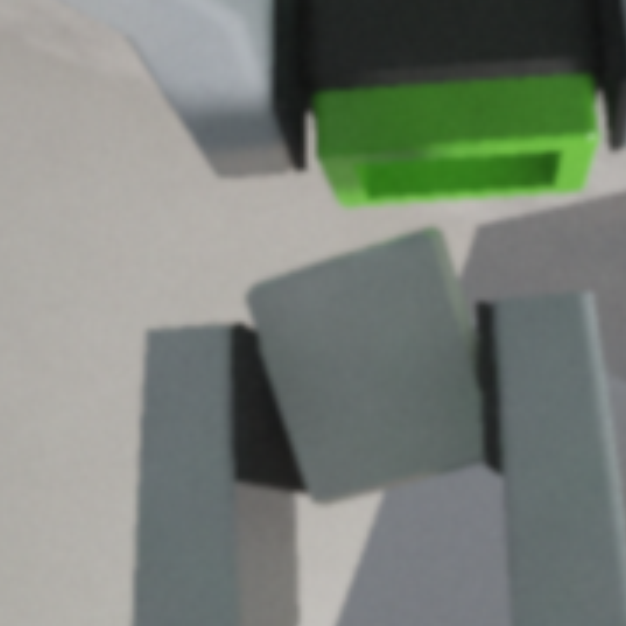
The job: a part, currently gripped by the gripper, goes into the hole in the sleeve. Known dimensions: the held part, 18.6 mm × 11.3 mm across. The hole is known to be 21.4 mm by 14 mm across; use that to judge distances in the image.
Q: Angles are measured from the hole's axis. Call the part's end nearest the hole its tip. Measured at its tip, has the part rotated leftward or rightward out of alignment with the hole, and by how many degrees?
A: Leftward, 15°
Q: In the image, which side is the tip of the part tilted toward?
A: Left
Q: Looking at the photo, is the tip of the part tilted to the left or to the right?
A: To the left.
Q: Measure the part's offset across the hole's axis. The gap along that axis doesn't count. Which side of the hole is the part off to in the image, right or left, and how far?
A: Left, 12.2 mm
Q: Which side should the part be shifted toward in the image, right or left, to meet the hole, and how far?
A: Right, 12.2 mm
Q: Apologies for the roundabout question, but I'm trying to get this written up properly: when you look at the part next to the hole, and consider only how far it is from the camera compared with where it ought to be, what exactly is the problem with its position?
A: It's too close to the camera
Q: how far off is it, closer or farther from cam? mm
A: closer, 9.2 mm
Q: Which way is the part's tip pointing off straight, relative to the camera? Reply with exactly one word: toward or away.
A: toward
